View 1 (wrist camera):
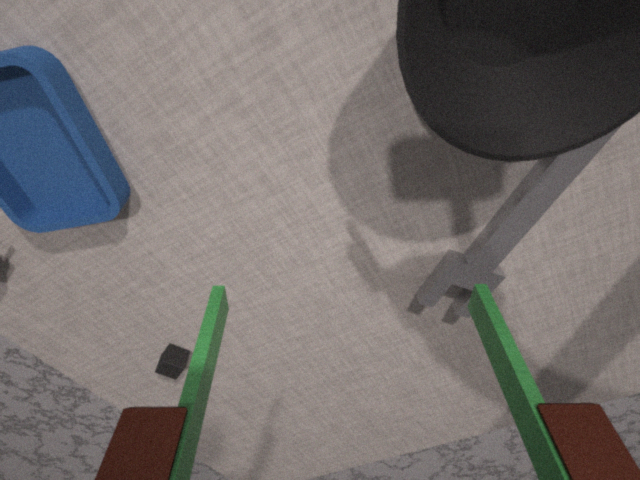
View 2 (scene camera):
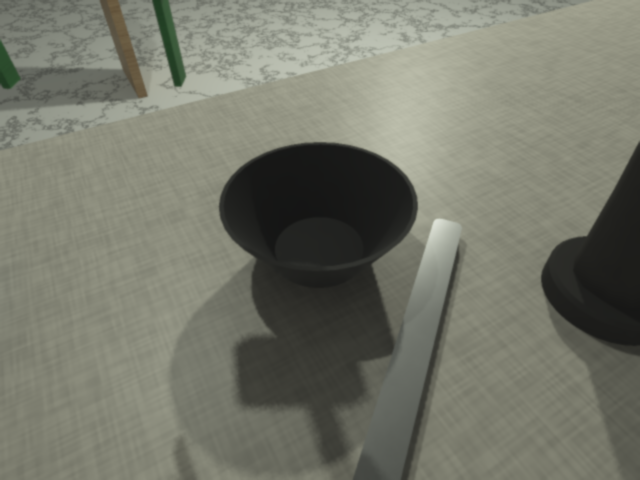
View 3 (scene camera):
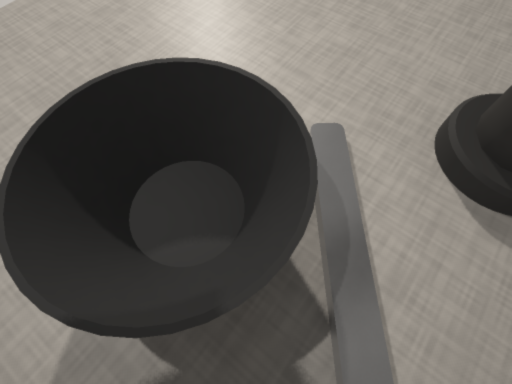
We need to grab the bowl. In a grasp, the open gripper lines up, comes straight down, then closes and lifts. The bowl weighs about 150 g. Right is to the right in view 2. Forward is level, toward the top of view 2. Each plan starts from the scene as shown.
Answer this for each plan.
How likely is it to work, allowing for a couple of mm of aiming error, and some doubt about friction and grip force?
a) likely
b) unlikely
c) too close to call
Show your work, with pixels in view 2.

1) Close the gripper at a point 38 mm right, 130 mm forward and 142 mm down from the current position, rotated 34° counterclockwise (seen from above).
Open fingertips: (213, 183) and (285, 155)
Their height above the table: 33 mm
Way in: clear.
Between the pads: nothing. They close 15 mm to the side of it.
Answer: b

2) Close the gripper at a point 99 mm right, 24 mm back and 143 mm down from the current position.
Open fingertips: (261, 311) and (373, 309)
Their height above the table: 32 mm
Way in: clear.
Between the pads: nothing. They close 7 mm to the side of it.
Answer: b
